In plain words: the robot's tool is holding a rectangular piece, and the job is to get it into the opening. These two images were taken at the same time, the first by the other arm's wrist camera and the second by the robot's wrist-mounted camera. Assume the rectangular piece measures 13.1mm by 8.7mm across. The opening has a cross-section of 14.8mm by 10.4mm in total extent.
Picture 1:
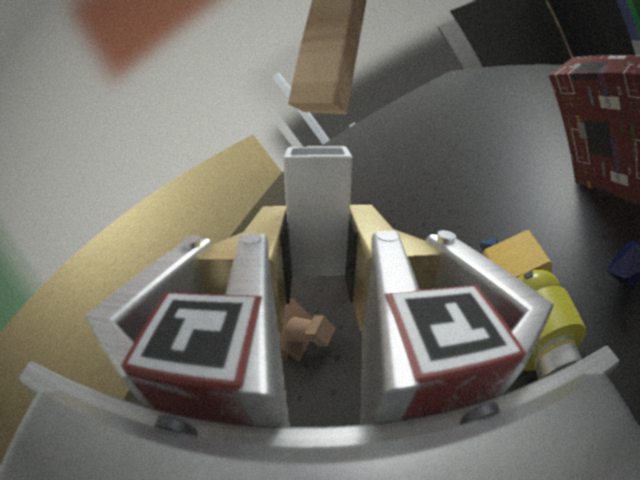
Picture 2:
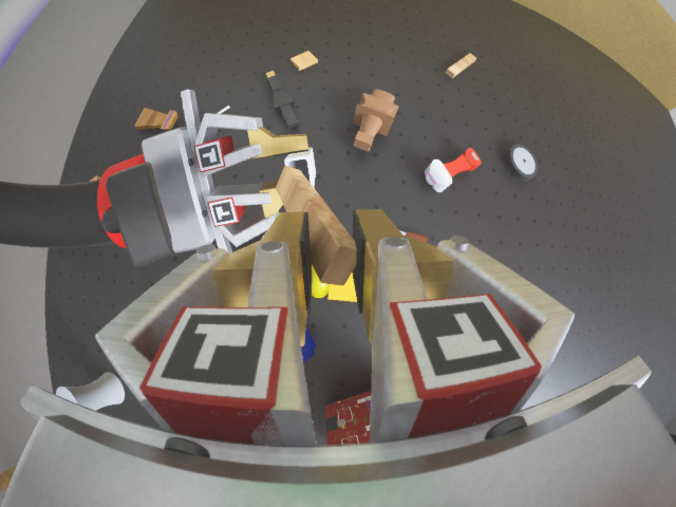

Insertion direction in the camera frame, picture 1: [0.00, 0.85, 0.52]
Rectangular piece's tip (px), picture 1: (317, 108)
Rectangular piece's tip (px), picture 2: (288, 179)
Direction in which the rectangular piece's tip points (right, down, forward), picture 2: [-0.36, -0.57, 0.74]
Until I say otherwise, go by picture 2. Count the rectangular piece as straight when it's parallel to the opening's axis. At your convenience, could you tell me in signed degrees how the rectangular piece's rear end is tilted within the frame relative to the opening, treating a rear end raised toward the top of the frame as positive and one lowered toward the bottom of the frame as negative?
-9°
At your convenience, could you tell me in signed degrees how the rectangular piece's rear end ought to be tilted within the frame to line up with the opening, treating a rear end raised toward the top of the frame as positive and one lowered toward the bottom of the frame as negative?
+9°
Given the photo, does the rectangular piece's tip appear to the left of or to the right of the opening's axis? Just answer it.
Left
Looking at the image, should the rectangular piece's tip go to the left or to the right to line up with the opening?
Right
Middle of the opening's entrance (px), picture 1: (317, 150)
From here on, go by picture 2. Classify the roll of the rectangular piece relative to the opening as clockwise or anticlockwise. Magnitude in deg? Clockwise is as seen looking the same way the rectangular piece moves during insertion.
Clockwise, 32°
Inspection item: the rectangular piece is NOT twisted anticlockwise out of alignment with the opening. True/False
True
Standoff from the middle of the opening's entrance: 12.3 mm
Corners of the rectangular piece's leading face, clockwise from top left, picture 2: (285, 165), (301, 170), (290, 193), (275, 189)
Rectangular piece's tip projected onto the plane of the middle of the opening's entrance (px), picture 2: (290, 174)
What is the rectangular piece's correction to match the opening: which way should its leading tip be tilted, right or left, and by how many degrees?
Right, 18 degrees
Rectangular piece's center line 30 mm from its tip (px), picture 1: (336, 13)
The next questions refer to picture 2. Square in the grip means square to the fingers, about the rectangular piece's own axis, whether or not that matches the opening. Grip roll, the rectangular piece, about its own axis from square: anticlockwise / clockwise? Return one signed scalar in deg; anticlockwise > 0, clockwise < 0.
-28
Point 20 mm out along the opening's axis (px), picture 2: (295, 182)
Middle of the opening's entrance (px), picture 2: (299, 173)
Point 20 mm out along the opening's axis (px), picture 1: (317, 79)
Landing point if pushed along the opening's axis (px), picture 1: (317, 154)
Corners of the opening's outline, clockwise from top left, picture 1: (292, 147), (341, 147), (346, 155), (289, 155)
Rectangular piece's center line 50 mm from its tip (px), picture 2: (319, 230)
